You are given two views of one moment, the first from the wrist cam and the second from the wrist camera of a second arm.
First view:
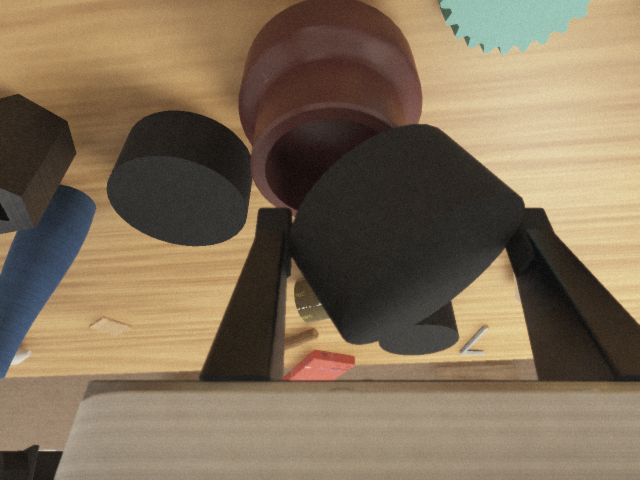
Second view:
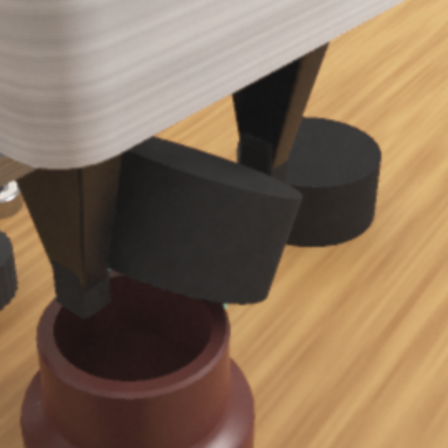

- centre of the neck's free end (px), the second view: (133, 323)
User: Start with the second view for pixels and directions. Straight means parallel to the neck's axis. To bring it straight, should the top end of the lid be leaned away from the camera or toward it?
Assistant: Lean it 22 degrees toward the camera.
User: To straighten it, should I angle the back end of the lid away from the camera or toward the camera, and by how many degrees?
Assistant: Toward the camera, 22 degrees
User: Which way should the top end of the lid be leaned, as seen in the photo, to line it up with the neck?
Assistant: Left
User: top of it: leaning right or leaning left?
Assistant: right
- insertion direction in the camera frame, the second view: [0.03, 0.86, 0.51]
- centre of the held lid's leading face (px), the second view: (164, 260)
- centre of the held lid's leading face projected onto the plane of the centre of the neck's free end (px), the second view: (166, 301)
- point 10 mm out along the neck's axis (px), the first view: (332, 201)
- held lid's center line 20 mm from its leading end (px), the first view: (422, 264)
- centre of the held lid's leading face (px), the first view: (374, 208)
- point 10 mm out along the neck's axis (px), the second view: (131, 289)
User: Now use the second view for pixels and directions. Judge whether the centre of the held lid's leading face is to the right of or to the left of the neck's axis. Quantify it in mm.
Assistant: right, 8.0 mm
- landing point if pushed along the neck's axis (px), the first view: (370, 175)
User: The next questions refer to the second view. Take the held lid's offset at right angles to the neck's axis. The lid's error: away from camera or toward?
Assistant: Away from the camera.
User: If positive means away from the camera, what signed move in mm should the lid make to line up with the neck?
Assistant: -7.5 mm
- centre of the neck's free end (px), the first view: (331, 174)
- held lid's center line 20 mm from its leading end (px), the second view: (191, 178)
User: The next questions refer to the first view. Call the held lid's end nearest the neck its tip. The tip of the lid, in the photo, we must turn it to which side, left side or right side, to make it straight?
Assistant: right
